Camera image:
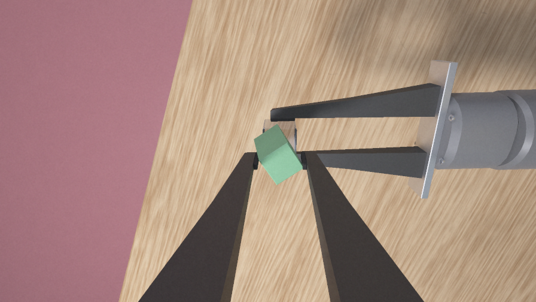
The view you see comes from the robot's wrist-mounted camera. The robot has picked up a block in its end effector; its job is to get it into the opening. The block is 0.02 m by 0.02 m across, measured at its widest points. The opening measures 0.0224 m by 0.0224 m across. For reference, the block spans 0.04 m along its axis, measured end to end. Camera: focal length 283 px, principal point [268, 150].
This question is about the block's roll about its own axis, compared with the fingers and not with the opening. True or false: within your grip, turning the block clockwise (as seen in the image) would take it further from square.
False

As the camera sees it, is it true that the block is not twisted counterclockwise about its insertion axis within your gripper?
No

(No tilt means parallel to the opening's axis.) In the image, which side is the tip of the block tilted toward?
Left

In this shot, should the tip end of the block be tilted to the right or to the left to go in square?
It should be tilted to the right.

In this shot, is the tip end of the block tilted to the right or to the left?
It's tilted to the left.

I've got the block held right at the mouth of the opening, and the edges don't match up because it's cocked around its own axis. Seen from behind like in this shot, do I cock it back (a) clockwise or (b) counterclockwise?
a

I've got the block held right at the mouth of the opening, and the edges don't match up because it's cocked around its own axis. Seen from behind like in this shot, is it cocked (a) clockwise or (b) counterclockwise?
b

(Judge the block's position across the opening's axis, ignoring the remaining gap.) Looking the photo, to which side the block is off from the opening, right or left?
Left

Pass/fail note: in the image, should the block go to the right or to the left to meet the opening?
To the right

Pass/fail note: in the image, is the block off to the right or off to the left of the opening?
Off to the left

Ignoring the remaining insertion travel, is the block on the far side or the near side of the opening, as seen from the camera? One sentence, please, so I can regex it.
It is on the near side.

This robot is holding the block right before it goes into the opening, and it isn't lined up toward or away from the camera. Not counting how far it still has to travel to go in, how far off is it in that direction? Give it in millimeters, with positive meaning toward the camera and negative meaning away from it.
+2.5 mm

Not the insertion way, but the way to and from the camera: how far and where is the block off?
2.5 mm too close to the camera
